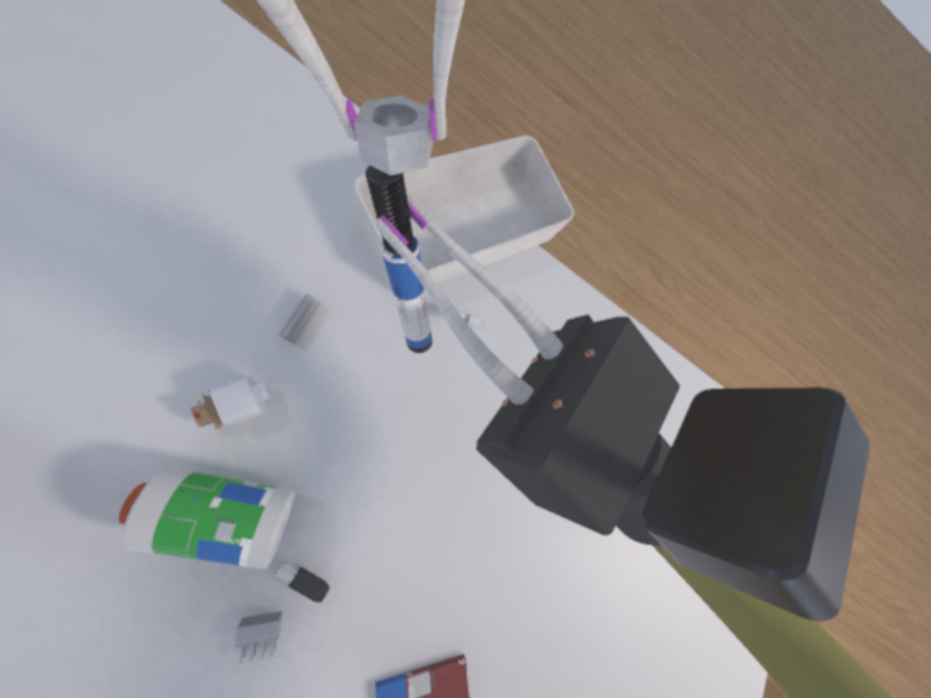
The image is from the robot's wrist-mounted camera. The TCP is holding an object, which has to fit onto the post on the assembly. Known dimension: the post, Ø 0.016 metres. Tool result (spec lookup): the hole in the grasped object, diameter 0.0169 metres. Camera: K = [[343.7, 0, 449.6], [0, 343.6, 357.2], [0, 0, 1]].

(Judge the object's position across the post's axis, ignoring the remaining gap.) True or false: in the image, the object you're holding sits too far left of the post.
False
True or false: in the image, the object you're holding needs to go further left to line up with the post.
True
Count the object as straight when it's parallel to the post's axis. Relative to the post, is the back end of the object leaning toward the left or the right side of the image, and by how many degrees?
Toward the right side, 4.4 degrees
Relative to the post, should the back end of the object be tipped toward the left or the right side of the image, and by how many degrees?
Toward the left side, 4.4 degrees
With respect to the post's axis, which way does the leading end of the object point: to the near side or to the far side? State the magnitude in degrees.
1.4 deg to the near side
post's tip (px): (383, 169)
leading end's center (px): (397, 153)
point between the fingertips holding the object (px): (397, 136)
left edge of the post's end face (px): (366, 172)
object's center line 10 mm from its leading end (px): (395, 126)
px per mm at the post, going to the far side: 1.5
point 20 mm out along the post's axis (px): (372, 116)
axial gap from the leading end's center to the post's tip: 6.3 mm
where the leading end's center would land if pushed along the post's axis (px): (400, 168)
